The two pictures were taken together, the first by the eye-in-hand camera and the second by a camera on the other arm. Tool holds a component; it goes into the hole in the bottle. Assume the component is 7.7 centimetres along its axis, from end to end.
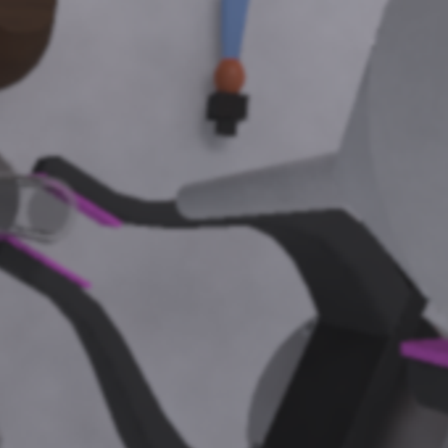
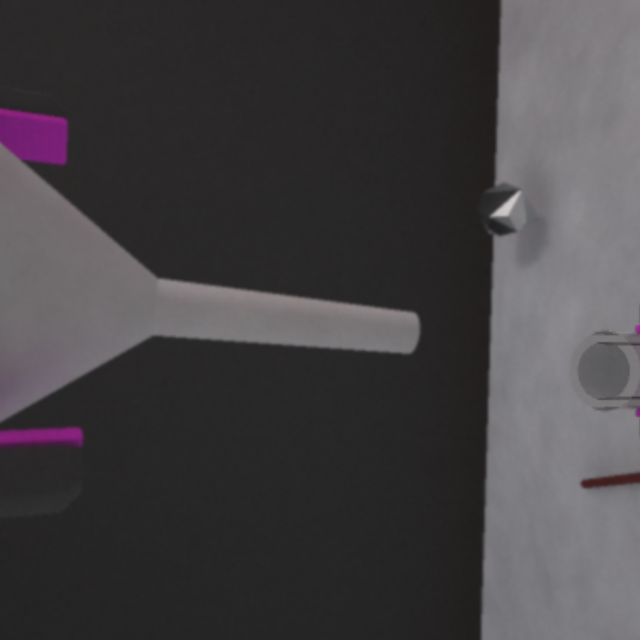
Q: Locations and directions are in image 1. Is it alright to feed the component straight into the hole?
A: No. Swing the component's back end 8 degrees toward the bottom of the picture and 8 degrees further from the camera, pivoting on its tip. Shift the component 5.2 mm toward the bottom of the picture and 1.9 mm nearer to the camera. Then slide it straight in.

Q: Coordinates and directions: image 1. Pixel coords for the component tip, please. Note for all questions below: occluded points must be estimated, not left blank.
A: (192,201)

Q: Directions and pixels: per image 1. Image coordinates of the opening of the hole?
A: (48,210)

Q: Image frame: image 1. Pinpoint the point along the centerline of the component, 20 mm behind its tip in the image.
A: (272,189)

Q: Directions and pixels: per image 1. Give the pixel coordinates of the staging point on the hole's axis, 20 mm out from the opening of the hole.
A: (106,219)

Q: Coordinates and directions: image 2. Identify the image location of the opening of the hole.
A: (602,371)

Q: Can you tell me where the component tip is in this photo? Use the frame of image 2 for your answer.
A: (410,333)

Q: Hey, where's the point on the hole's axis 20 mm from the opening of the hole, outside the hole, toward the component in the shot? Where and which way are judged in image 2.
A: (515,371)

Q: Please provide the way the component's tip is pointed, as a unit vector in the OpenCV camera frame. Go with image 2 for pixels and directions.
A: [0.97, 0.08, 0.23]

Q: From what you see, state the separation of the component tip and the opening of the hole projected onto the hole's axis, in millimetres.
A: 39.9

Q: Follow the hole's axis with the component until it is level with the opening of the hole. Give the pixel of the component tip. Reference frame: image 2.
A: (601,339)

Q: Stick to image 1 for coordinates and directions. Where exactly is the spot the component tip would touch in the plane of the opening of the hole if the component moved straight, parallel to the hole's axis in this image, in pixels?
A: (59,186)
